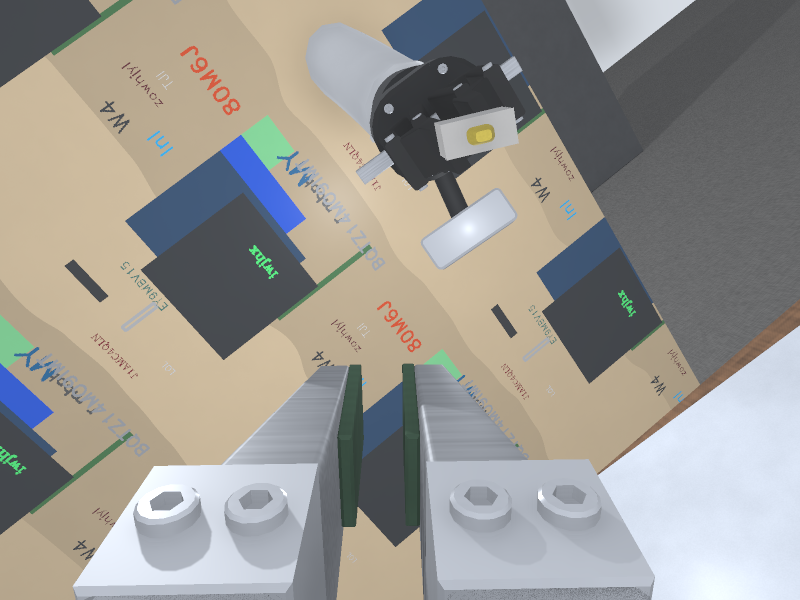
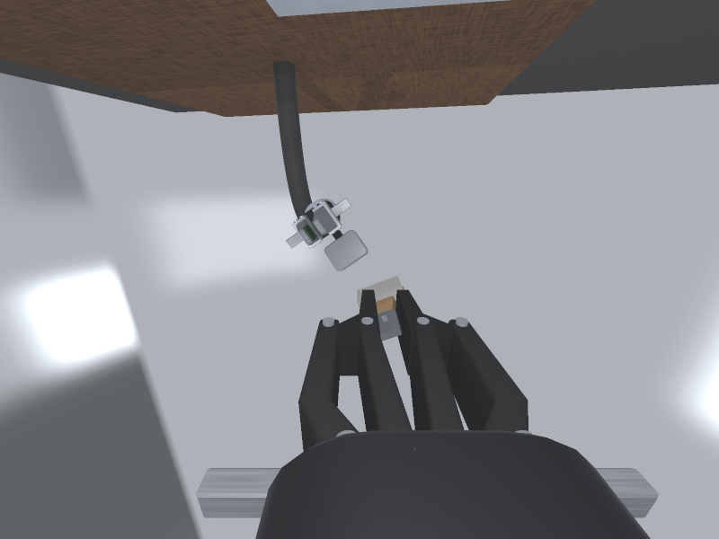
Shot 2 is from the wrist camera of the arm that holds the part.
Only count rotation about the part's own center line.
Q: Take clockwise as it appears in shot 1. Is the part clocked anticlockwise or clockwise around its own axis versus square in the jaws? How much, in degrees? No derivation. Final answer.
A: 22 degrees clockwise
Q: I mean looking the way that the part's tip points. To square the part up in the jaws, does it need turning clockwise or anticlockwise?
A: Clockwise
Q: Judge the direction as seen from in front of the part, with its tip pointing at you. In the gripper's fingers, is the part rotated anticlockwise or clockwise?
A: Clockwise
